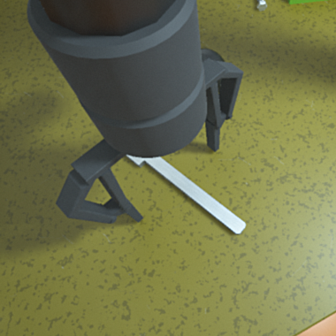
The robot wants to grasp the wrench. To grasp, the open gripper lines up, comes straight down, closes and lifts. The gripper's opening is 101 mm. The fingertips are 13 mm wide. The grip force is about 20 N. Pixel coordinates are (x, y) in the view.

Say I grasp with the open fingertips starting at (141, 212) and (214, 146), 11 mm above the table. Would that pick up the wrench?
No.
